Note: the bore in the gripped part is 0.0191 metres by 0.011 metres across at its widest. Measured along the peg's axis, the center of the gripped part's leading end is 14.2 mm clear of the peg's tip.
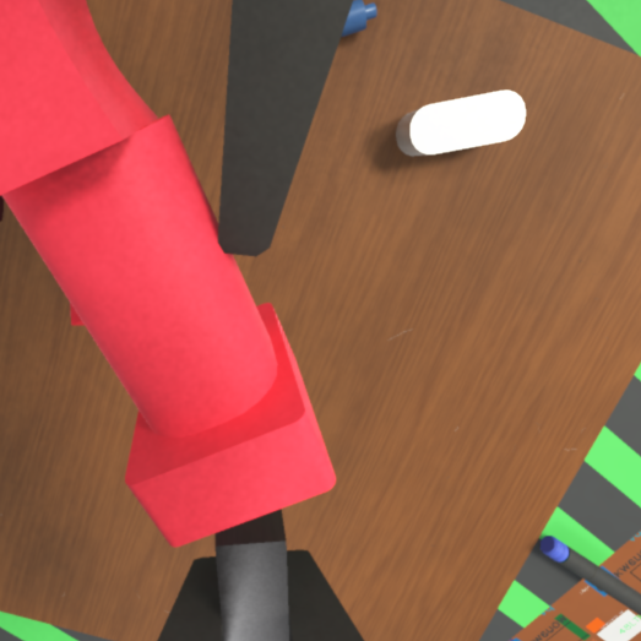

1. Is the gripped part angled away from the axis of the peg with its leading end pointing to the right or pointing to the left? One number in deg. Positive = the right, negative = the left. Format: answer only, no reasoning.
20
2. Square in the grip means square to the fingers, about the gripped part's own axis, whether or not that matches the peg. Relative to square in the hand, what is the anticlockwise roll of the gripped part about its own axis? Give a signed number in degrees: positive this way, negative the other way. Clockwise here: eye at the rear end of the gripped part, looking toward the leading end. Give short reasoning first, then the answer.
Across its leading end, its midline runs from x=175, y=461 to x=312, y=407
Square in the fingers, that would run from x=176, y=454 to x=313, y=414
So it's rolled about 8° anticlockwise
So: 8
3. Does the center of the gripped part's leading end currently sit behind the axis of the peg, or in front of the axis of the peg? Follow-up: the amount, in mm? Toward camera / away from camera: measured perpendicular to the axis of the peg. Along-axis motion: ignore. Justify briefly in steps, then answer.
Leading end at x=242, y=434, peg at x=247, y=496
Gap along the axis ≈ 14.2 mm
Pushed straight on, it lands at x=248, y=520
Its miss has a component of 23.3 px toward the viewer
Scale that way ≈ 5.02 px/mm
Offset = 23.3 / 5.02 = 4.6 mm
So: 4.6 mm in front
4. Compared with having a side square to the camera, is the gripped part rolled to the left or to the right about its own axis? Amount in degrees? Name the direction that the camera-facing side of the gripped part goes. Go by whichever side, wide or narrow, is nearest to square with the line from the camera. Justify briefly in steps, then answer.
Across its leading end, its midline runs from x=175, y=461 to x=312, y=407
Square to the camera, that would run from x=176, y=473 to x=306, y=398
So it's rolled about 14° to the left
So: 14° left
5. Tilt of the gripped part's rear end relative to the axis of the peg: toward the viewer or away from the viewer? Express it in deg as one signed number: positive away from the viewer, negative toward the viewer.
-6
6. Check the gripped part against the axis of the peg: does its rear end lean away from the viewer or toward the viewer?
toward
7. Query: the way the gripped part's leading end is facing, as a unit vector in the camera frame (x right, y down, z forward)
[0.38, 0.83, 0.41]
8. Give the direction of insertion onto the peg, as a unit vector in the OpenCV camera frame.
[0.05, 0.94, 0.33]
